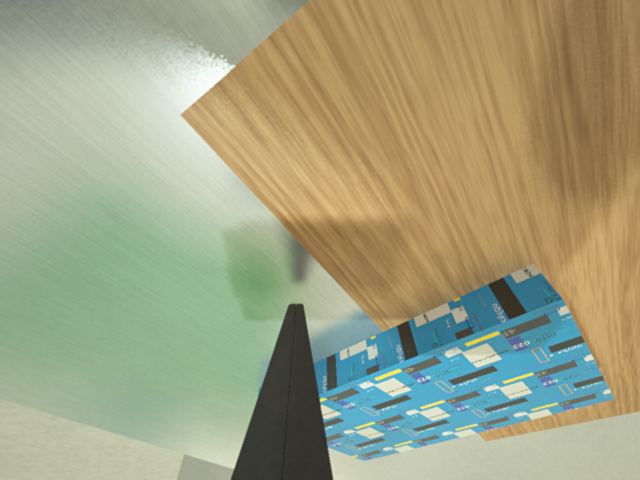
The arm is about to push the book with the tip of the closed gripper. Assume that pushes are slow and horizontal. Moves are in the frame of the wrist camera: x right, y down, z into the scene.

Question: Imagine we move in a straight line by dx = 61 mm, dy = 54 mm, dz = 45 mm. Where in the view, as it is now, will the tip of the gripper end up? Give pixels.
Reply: (400, 380)

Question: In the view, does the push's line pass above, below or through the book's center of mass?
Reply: Through it

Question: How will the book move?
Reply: It slides along with almost no turn.

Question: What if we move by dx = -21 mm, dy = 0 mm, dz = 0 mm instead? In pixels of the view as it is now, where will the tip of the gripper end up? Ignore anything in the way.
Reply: (252, 310)
